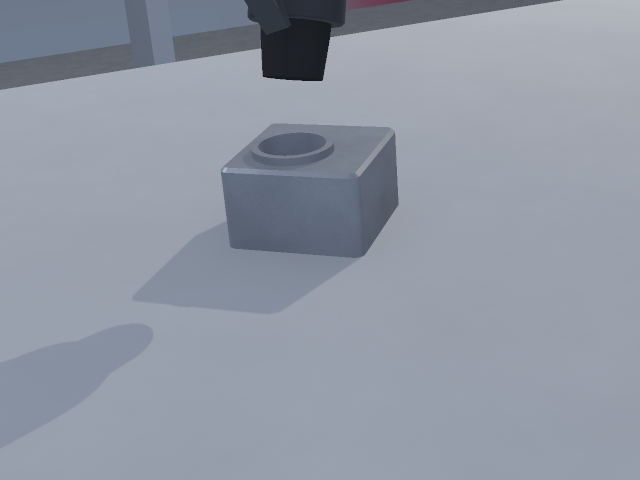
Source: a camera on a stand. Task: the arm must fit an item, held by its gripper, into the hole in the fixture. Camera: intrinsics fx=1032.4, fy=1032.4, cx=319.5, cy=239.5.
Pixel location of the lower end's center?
(292, 78)

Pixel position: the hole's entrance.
(292, 143)

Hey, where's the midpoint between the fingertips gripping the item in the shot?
(296, 17)

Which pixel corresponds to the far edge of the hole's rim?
(291, 133)

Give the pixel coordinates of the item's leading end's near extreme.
(294, 76)

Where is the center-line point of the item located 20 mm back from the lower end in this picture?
(295, 34)

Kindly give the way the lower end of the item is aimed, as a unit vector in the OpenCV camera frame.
[-0.06, 0.99, 0.09]

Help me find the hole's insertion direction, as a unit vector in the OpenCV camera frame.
[0.08, 0.91, 0.41]

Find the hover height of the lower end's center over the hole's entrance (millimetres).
34.3

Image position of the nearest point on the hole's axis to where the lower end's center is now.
(285, 74)

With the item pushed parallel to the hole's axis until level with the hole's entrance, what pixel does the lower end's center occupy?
(299, 148)

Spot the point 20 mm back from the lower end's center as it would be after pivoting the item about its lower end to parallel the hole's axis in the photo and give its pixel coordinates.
(288, 35)

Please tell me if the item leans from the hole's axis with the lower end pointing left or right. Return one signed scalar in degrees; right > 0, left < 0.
-8.7

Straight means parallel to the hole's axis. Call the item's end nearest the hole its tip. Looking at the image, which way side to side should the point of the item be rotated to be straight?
Right

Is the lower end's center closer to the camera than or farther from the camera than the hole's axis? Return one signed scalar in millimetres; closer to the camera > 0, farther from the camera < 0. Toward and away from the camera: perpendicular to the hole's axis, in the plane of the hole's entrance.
7.4

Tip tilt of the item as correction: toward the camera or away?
As correction, the tip should be tilted 18.8° away from the camera.
